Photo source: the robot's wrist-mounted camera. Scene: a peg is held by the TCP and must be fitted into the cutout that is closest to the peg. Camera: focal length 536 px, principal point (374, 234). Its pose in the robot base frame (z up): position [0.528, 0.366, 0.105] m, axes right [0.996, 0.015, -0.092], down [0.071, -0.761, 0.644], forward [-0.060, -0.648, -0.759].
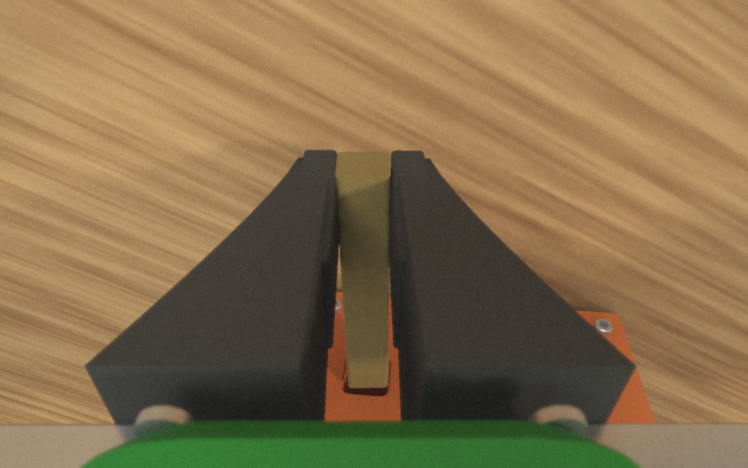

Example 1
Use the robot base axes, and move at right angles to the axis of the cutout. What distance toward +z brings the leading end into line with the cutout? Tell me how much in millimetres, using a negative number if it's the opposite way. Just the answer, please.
-0.3
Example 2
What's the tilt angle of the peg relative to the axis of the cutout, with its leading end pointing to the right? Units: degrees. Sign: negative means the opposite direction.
1
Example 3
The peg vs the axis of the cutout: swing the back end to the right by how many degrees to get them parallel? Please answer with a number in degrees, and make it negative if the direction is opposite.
1
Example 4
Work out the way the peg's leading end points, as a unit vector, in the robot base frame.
[0.03, -1.00, 0.06]
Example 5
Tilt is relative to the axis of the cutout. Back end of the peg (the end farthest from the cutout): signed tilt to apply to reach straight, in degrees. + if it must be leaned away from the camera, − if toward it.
-4°
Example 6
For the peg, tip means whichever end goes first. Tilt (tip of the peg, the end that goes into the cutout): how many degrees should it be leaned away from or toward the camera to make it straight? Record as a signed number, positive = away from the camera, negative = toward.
4°
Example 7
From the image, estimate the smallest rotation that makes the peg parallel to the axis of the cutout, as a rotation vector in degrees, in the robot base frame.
[3, 0, -2]
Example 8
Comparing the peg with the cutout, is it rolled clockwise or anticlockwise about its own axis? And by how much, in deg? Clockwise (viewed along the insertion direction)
6° anticlockwise
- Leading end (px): (368, 371)
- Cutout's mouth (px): (366, 374)
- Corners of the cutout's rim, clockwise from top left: (347, 354), (390, 358), (387, 395), (341, 391)
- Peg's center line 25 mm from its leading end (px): (366, 294)
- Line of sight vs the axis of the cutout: 35°
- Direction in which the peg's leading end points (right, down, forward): [0.01, 0.80, 0.60]
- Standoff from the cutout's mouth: 1.7 mm
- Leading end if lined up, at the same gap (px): (366, 370)
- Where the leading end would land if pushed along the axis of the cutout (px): (367, 375)
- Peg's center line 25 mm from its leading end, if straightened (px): (368, 300)
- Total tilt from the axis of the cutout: 4°
